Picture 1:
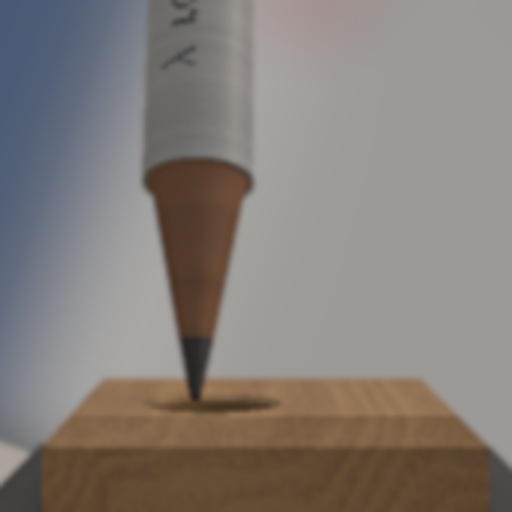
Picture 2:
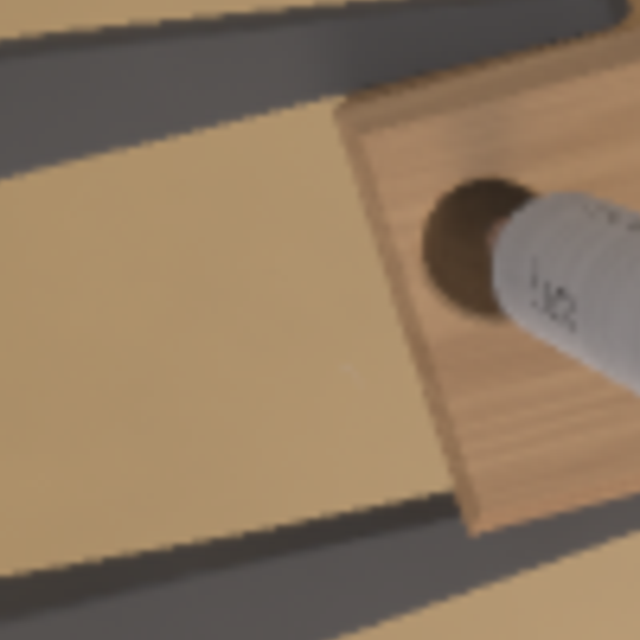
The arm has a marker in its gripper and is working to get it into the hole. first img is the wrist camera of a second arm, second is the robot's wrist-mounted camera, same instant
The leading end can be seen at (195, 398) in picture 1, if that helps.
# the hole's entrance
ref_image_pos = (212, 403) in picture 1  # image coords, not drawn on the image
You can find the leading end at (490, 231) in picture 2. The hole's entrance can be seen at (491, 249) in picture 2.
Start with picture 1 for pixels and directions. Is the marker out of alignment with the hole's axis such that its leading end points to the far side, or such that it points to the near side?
Near side
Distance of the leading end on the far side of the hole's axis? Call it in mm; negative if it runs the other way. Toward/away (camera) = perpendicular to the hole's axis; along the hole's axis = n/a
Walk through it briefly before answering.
Picture 1: leading end at (195, 398), hole at (212, 403)
Picture 2: leading end at (490, 231), hole at (491, 249)
Let g be the gap along the axis, d the offset away from picture 1's camera, and s the offset to the right in picture 1
s ≈ -1.7 mm
In picture 1 it looks 0.5 mm out along the axis: 0.99 g + 0.14 d = 0.5
In picture 2 it looks -1.2 mm out along the axis: 0.32 g - 0.76 d + 0.56 s = -1.2
Solving: g = 0.4 mm, d = 0.5 mm
Answer: 0.5
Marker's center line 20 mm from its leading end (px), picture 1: (197, 216)
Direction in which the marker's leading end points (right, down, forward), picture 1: [0.00, 0.92, -0.38]
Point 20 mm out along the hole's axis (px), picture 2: (445, 314)
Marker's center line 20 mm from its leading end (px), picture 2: (552, 259)
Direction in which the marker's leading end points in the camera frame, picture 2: [-0.41, -0.06, 0.91]
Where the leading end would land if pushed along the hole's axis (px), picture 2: (491, 229)
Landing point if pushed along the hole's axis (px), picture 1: (195, 402)
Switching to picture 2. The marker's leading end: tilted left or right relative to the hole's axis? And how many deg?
25° left
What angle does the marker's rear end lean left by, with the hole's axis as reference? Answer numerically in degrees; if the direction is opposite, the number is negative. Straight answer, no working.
-25
